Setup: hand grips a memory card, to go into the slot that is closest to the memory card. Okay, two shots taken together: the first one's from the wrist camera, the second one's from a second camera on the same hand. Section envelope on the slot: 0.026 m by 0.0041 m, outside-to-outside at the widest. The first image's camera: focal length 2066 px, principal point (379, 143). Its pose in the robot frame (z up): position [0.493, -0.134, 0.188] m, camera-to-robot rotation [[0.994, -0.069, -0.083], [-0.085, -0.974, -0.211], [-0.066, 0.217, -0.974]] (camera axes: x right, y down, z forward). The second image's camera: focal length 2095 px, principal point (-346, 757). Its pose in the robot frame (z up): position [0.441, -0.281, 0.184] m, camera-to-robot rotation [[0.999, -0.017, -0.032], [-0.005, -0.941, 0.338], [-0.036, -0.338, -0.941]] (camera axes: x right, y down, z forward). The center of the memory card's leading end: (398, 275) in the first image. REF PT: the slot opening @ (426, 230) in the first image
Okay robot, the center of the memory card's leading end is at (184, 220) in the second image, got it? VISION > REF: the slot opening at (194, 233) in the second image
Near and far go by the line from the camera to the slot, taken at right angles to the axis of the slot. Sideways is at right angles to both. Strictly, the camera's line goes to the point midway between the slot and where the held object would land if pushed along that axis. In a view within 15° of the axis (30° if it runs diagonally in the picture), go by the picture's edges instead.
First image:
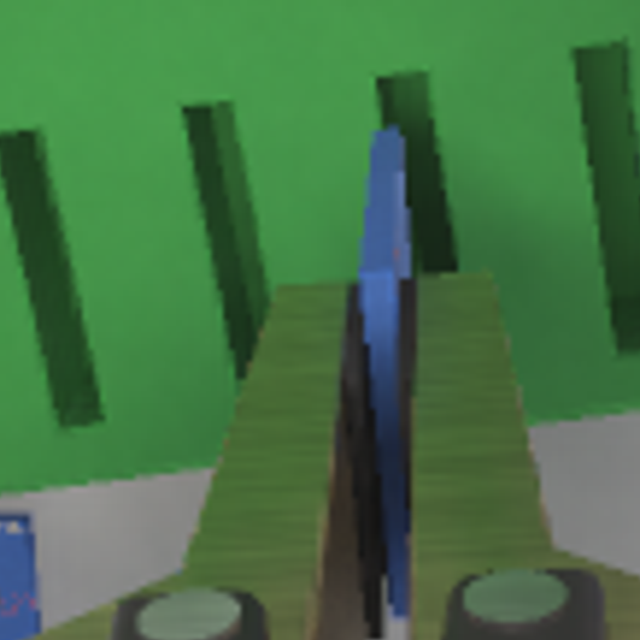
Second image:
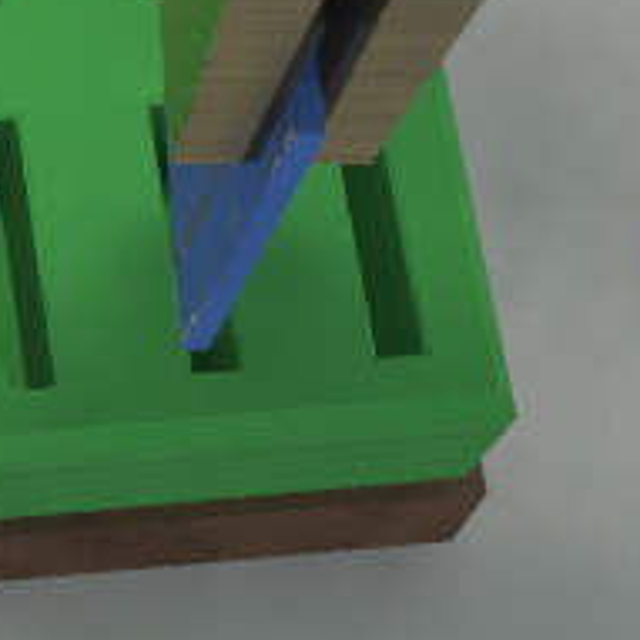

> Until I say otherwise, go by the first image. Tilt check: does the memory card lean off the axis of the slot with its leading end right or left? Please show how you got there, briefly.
Leading end at (398, 275)
30 mm back along its center line: (391, 437)
If it were straight, that would be at (378, 441)
The difference has a component of 12.8 px right
At about 15.44 px/mm, that's 12.8 / 15.44 = 0.8 mm
Its tail end leans asin(0.8 / 30) = 2° that way, so its leading end points left
Answer: left

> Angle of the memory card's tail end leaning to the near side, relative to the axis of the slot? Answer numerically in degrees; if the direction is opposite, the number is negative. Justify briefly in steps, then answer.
If it were straight, the memory card would be seen about 21° from end-on
It's seen about 20° from end-on
Its tail end leans 21 - 20 = 1° to the near side, so its leading end points to the far side
Answer: 1

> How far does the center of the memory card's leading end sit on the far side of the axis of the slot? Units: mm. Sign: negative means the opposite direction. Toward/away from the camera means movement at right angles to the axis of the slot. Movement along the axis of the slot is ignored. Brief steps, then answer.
The first image: leading end at (398, 275), slot at (426, 230)
The second image: leading end at (184, 220), slot at (194, 233)
Let g be the gap along the axis, d the offset away from the first image's camera, and s the offset to the right in the first image
s ≈ -1.8 mm
In the first image it looks 3.7 mm out along the axis: 0.33 g + 0.94 d + 0.01 s = 3.7
In the second image it looks 0.7 mm out along the axis: 0.52 g - 0.83 d + 0.21 s = 0.7
Solving: g = 5.4 mm, d = 2.1 mm
Answer: 2.1

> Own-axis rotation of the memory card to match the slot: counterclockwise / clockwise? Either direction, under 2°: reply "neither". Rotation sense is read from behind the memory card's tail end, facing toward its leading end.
counterclockwise
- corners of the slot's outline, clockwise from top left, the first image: (374, 79), (425, 72), (475, 375), (426, 381)
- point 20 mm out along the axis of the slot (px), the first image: (417, 324)
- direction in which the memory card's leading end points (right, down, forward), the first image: [0.02, -0.28, 0.96]
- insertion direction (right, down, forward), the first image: [0.05, -0.29, 0.95]
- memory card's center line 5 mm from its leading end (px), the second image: (199, 188)
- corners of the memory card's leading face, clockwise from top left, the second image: (162, 94), (187, 94), (206, 350), (181, 350)
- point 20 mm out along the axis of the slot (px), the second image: (250, 103)
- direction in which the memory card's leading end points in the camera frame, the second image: [0.00, 0.27, 0.96]
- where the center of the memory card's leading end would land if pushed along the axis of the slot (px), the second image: (171, 251)
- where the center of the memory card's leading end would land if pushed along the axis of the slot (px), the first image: (401, 252)

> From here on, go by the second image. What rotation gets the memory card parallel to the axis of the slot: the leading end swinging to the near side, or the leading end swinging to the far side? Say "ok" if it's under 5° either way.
ok
